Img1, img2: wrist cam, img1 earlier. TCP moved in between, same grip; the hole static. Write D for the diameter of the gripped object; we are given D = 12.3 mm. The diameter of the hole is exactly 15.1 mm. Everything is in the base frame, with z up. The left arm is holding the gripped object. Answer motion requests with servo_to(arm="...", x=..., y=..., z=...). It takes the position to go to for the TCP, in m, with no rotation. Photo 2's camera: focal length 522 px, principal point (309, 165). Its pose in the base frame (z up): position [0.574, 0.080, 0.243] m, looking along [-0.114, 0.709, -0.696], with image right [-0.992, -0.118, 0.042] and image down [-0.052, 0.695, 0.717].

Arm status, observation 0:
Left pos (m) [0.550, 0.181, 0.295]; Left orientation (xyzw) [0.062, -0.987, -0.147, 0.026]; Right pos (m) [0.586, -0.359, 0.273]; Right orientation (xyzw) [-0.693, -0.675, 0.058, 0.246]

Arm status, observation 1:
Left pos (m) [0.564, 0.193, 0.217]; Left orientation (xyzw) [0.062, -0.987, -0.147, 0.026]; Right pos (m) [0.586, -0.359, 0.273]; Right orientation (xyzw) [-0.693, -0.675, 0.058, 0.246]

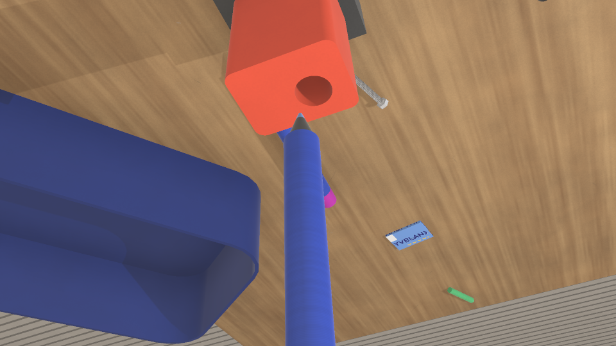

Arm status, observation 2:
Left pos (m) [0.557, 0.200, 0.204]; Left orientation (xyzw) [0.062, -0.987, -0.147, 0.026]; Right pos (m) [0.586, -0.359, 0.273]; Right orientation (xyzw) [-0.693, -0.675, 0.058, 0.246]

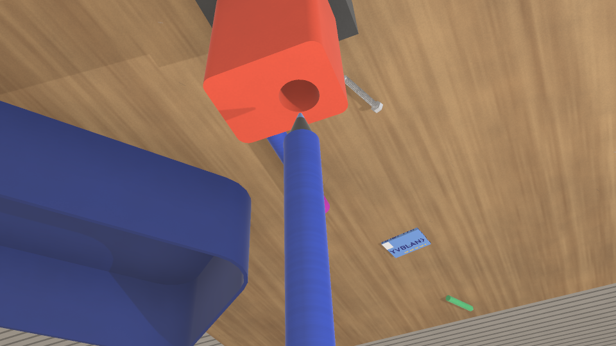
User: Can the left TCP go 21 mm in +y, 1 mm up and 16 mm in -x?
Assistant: servo_to(arm="left", x=0.541, y=0.221, z=0.205)
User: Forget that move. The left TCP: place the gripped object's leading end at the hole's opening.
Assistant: servo_to(arm="left", x=0.557, y=0.199, z=0.195)
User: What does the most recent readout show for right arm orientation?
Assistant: [-0.693, -0.675, 0.058, 0.246]
